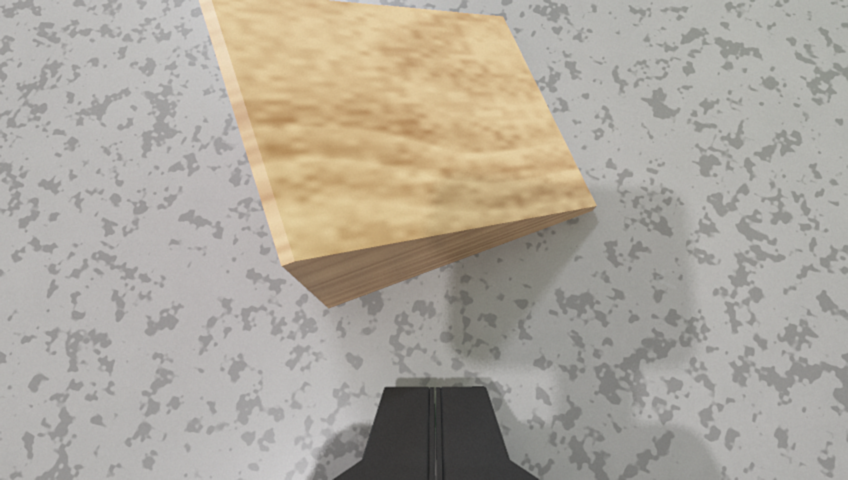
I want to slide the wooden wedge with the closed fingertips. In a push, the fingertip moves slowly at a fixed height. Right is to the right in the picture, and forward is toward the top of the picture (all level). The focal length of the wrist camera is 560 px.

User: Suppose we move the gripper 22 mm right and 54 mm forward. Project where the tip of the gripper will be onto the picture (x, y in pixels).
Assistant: (538, 151)

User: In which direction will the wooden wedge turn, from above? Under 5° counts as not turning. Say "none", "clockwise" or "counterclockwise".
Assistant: counterclockwise
